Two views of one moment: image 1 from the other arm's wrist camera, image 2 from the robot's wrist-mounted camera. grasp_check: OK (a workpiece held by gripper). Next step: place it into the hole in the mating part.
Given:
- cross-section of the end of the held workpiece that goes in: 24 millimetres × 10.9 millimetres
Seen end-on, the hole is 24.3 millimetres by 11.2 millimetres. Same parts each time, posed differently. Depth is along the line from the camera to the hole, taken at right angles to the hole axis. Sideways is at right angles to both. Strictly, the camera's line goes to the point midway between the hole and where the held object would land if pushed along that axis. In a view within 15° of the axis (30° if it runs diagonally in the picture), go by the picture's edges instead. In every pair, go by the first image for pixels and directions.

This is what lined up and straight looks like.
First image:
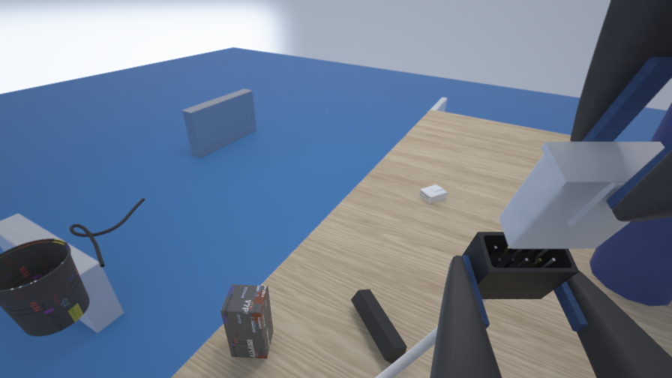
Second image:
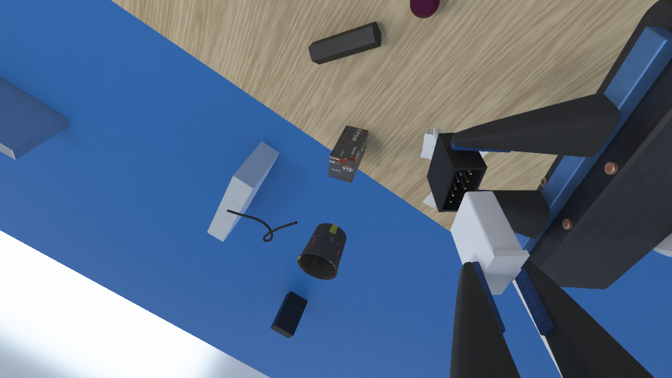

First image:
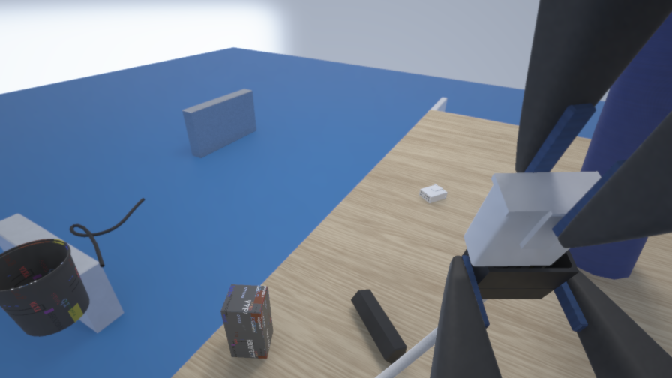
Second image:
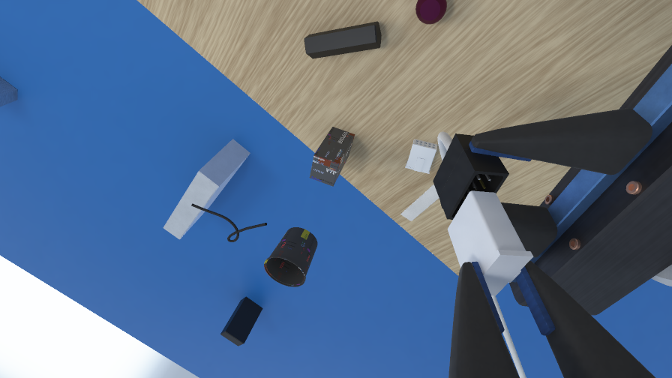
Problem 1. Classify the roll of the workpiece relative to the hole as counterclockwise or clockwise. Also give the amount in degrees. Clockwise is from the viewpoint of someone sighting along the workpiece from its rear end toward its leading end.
1 deg counterclockwise
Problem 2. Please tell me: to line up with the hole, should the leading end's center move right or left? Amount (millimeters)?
4.4 mm right
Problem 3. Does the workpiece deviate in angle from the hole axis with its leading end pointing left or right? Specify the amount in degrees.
1 deg right
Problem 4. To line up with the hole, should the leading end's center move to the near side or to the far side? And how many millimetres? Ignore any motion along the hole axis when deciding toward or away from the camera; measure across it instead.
5.3 mm to the far side
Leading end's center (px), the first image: (506, 249)
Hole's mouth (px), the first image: (526, 251)

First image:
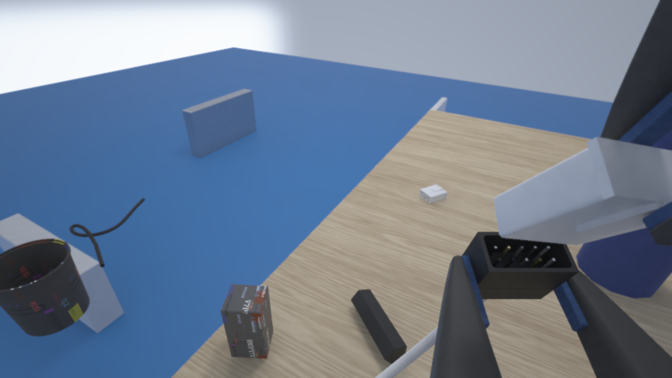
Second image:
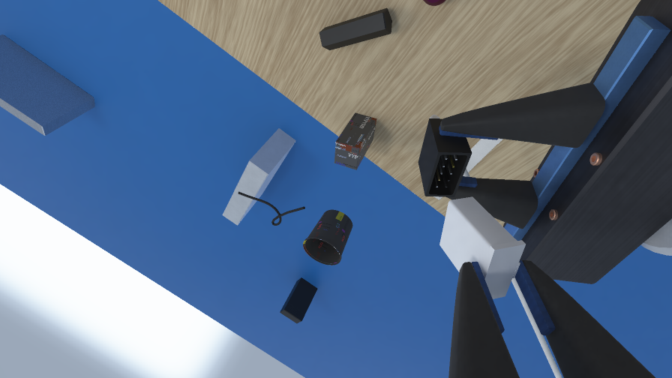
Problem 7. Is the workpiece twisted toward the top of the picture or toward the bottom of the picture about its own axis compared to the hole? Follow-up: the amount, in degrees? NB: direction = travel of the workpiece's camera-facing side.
0 deg
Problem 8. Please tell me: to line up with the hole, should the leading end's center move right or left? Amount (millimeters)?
3.5 mm right
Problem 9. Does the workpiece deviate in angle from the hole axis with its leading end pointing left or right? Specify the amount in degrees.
20 deg left
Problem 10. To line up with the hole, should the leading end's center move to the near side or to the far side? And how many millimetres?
6.4 mm to the far side
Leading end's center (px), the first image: (535, 221)
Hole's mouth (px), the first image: (526, 251)

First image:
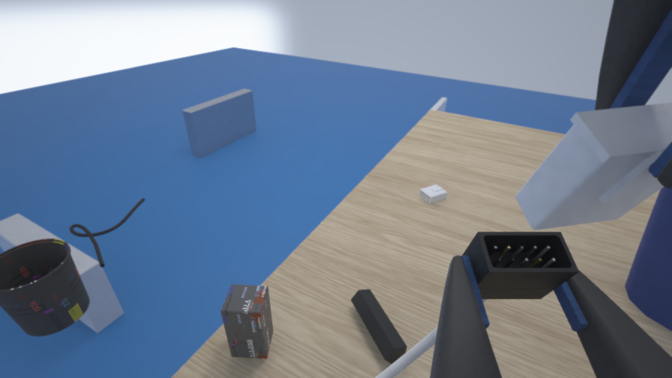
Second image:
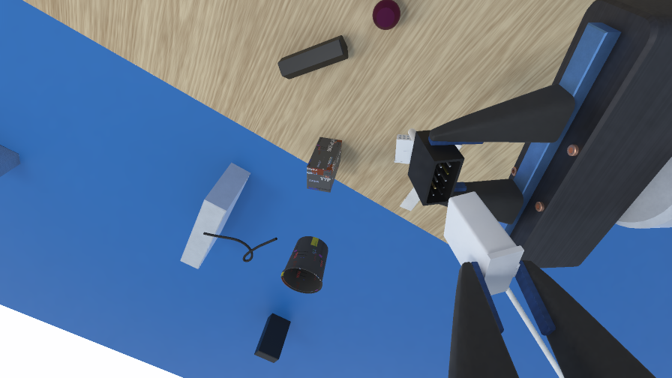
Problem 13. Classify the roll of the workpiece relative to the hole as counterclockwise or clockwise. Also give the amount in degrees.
8 deg counterclockwise
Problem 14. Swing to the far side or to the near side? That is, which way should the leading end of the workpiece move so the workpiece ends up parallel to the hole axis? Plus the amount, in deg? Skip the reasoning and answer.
2 deg to the near side
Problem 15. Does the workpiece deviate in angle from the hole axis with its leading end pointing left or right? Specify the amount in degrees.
3 deg left
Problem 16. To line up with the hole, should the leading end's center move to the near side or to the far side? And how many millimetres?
2.5 mm to the near side
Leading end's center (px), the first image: (565, 207)
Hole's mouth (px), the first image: (526, 251)

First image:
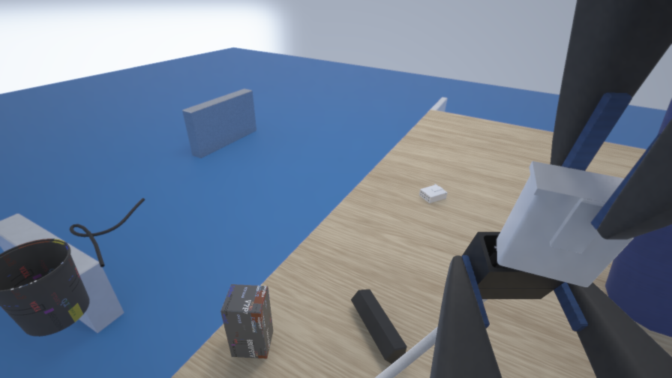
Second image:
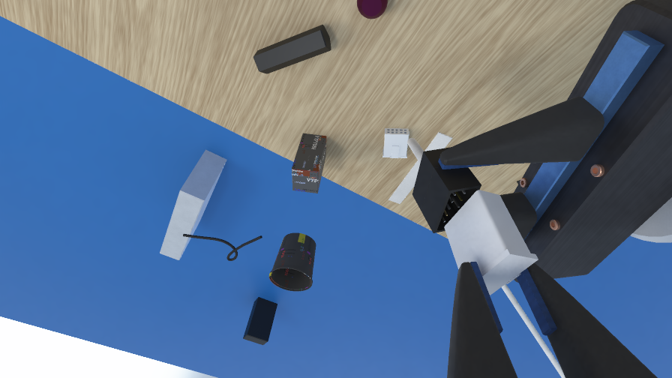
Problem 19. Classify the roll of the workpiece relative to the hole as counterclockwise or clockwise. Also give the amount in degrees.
19 deg clockwise
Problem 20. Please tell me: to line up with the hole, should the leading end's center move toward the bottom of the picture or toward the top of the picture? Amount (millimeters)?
4.5 mm up
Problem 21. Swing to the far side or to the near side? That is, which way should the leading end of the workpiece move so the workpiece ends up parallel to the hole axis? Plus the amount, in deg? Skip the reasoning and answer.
8 deg to the far side
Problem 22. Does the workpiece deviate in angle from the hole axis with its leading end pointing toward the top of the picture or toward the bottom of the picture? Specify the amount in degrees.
8 deg down
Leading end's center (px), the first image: (539, 261)
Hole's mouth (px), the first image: (526, 251)
